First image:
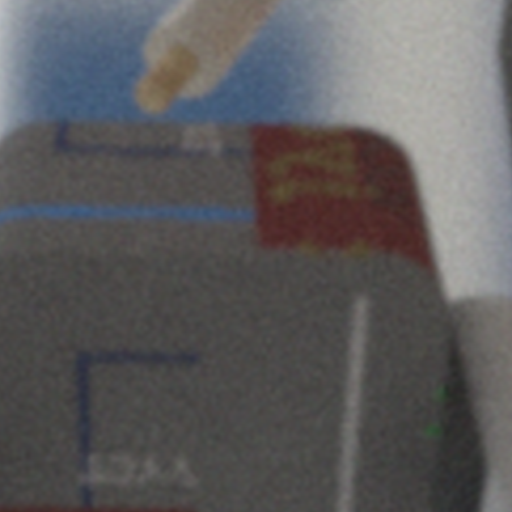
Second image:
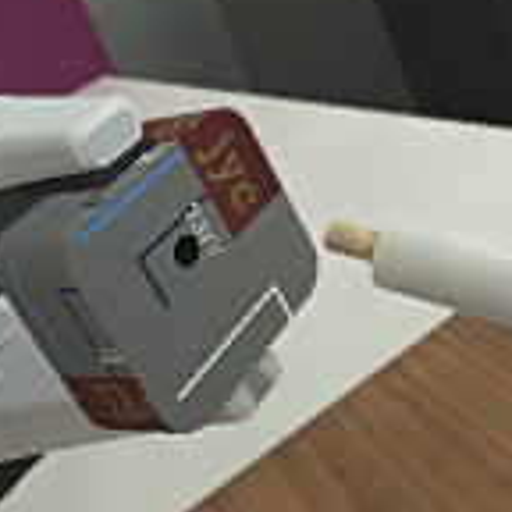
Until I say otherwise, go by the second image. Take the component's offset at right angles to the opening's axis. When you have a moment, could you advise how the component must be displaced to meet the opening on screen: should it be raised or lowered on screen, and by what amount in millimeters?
Lowered, 0.8 mm
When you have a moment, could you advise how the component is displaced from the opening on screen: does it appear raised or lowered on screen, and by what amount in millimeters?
Raised, 0.8 mm
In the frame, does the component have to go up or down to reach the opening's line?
It has to go down in the frame.
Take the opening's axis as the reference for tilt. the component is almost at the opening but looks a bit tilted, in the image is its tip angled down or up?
its tip is angled up.
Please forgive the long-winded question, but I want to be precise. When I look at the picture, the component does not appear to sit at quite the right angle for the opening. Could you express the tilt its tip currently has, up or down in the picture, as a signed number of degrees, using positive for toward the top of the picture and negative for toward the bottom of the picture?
+17°
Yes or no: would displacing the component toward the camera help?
No
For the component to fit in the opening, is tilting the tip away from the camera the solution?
Yes
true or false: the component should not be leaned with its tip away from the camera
false
